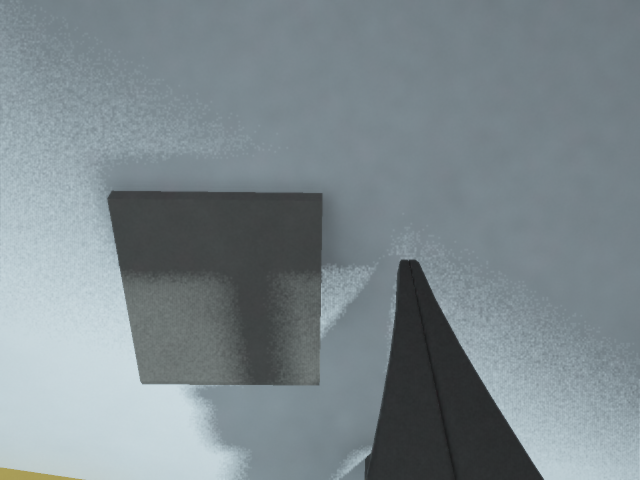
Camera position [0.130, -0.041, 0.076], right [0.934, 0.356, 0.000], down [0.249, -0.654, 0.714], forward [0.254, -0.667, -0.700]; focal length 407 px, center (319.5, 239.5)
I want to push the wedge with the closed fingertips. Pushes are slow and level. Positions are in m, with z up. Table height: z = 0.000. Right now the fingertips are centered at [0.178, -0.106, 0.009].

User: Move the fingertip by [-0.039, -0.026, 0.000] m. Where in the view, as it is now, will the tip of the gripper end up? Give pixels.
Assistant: [231, 290]

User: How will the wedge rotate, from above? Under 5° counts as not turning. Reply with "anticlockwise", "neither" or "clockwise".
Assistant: anticlockwise
